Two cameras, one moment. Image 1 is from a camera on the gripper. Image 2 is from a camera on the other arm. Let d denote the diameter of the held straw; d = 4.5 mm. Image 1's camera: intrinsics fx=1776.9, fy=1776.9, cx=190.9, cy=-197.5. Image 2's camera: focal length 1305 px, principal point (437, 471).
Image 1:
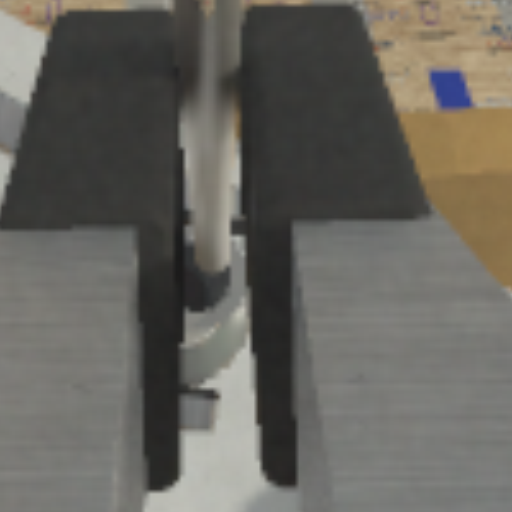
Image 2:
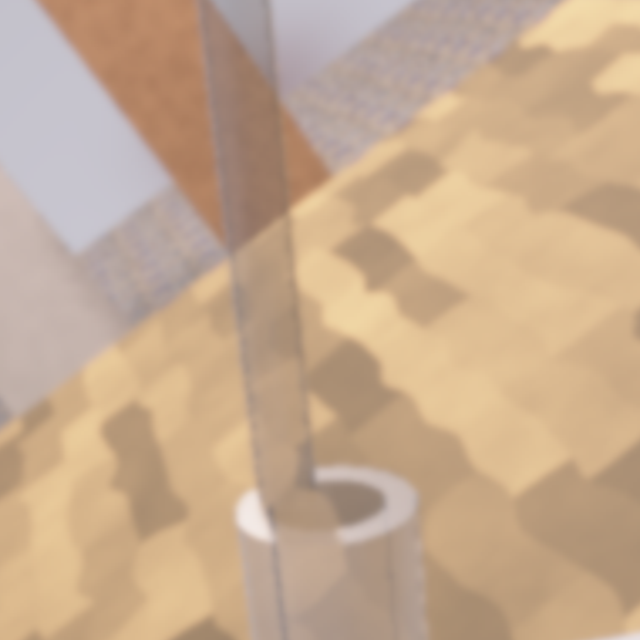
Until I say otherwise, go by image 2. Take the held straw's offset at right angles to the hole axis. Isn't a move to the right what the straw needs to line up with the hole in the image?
Yes
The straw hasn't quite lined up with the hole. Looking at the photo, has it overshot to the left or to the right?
It has overshot to the left.
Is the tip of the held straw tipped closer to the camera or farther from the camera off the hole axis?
farther
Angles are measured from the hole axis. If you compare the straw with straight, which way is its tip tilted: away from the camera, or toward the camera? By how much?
Away from the camera, 6 degrees
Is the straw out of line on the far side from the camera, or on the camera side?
On the far side from the camera, 1.7 mm.
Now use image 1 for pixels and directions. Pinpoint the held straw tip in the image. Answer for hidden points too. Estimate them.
(212, 255)
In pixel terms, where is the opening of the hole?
(196, 276)
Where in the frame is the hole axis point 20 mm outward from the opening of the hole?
(211, 258)
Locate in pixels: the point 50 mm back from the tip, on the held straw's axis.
(211, 192)
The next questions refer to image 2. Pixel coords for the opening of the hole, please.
(327, 504)
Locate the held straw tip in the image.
(287, 494)
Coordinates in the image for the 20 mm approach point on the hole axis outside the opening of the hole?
(302, 237)
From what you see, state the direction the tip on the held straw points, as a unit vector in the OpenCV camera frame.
[0.04, 0.87, 0.50]
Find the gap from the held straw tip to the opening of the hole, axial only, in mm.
0.3 mm
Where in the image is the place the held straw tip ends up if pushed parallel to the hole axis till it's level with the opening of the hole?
(288, 498)
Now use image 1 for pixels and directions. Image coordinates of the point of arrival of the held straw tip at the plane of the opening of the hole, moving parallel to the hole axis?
(212, 255)
